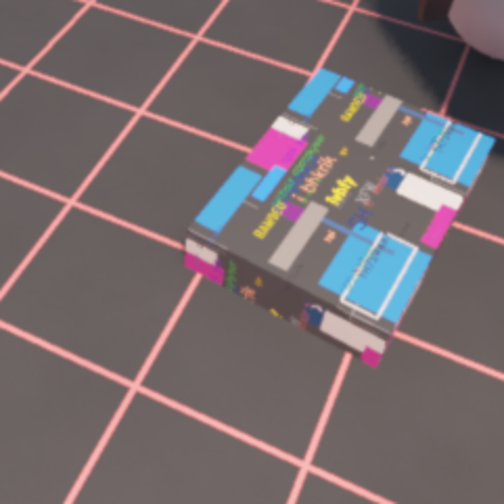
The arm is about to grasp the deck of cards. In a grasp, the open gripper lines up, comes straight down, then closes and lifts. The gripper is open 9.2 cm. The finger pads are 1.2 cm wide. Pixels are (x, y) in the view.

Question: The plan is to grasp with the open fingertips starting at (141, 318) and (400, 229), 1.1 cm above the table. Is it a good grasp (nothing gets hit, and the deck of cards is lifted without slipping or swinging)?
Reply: No.
